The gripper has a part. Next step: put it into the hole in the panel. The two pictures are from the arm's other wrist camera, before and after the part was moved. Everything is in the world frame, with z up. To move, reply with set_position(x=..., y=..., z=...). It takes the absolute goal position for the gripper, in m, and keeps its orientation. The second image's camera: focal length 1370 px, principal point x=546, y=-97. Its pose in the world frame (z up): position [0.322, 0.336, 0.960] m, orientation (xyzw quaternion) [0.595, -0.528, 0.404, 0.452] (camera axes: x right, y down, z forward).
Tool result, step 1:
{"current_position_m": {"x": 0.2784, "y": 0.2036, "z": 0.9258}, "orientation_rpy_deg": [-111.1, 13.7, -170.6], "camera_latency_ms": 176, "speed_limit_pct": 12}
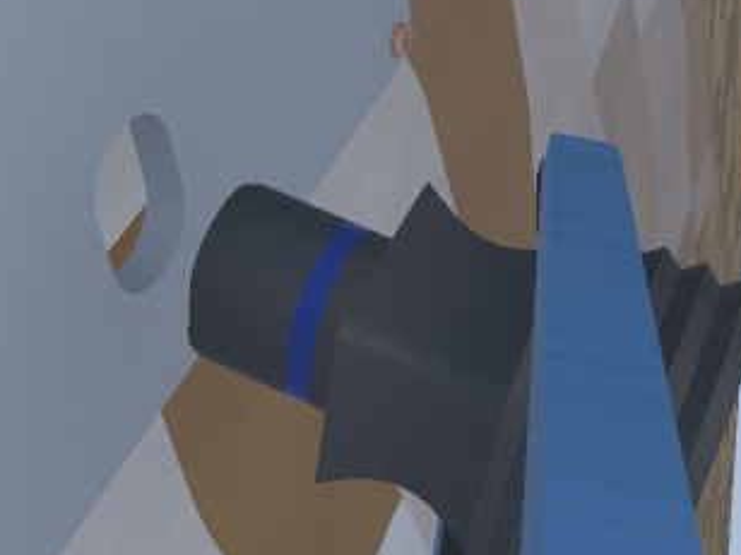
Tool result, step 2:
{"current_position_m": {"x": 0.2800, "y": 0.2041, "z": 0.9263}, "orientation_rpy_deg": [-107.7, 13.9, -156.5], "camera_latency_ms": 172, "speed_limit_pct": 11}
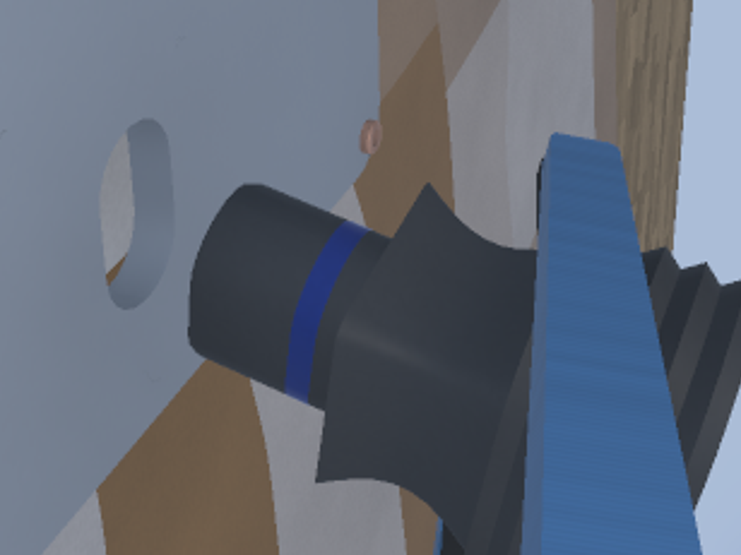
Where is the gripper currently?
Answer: {"x": 0.2800, "y": 0.2041, "z": 0.9263}

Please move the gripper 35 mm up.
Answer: set_position(x=0.2800, y=0.2041, z=0.9613)

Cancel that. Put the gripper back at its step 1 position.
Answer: set_position(x=0.2784, y=0.2036, z=0.9258)
